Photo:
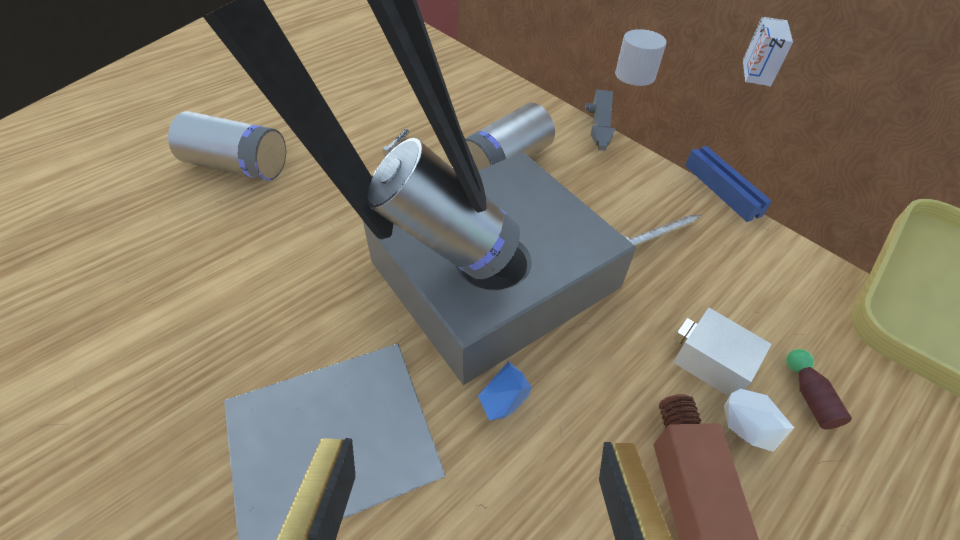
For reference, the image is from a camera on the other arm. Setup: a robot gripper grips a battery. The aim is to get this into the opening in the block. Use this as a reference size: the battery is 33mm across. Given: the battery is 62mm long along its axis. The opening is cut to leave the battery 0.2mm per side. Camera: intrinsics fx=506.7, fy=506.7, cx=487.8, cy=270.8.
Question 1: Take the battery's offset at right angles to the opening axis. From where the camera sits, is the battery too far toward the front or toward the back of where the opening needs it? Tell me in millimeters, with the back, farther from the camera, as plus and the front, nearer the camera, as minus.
-4.0 mm
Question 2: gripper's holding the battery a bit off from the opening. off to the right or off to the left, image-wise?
to the left
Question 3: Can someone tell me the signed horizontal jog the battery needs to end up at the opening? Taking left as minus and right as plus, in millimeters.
+0.9 mm
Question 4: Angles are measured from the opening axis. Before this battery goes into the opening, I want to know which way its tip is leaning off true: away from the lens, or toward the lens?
Away from the lens
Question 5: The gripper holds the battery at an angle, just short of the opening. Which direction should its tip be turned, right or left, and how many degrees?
Left, 43 degrees
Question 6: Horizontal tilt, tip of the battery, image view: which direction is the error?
Right
